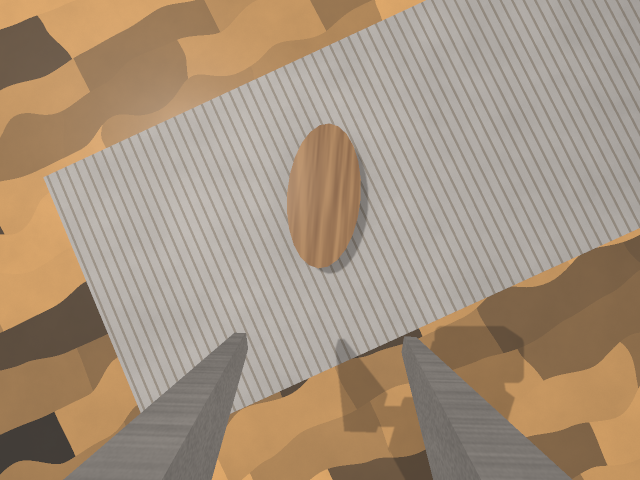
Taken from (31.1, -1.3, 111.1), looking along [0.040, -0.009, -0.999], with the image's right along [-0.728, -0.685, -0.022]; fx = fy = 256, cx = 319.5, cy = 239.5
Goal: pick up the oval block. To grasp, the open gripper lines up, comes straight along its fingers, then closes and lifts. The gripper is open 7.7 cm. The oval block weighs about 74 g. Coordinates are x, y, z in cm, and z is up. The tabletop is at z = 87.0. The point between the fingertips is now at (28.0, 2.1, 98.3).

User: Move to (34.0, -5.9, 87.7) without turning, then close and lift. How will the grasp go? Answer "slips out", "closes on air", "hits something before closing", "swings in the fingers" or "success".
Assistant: hits something before closing

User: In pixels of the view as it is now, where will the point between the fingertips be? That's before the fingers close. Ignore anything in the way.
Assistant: (336, 190)

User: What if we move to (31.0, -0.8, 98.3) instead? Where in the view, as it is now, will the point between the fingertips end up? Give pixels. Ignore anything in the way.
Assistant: (320, 257)

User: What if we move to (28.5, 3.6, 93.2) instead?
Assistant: (305, 326)

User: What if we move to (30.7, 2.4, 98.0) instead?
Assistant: (280, 307)

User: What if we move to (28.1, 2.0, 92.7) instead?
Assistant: (324, 311)

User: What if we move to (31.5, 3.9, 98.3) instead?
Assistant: (247, 319)

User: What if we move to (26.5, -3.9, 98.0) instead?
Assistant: (427, 274)

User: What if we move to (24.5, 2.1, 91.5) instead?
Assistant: (359, 342)

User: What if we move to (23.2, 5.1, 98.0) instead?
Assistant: (354, 452)
